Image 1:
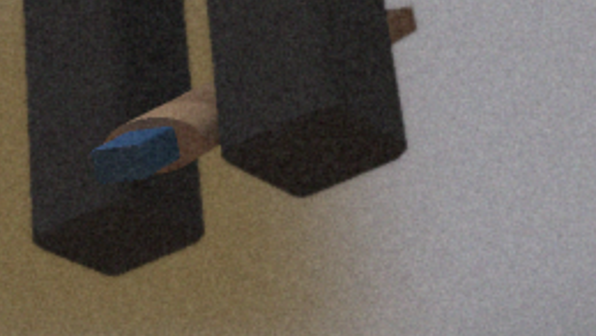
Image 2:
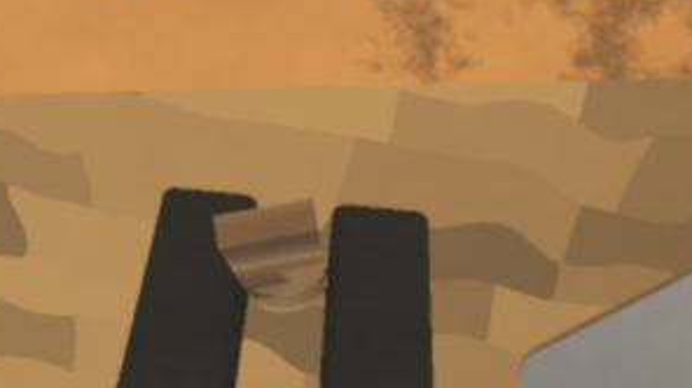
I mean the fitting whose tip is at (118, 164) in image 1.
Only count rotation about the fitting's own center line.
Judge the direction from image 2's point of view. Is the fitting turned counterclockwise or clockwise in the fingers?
Counterclockwise

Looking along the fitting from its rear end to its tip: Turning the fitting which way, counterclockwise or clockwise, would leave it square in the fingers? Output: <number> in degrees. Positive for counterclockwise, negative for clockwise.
-15

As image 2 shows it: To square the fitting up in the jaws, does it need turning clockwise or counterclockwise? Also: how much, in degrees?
Clockwise, 15°

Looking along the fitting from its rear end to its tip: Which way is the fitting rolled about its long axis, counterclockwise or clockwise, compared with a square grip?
Counterclockwise
